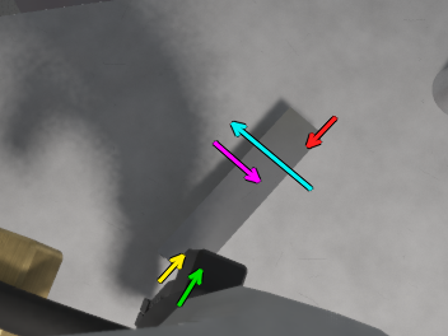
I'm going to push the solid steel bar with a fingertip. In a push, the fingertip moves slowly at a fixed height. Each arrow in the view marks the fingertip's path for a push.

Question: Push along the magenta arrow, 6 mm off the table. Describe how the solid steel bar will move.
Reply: It slides, and turns clockwise by about 25° (seen from above).
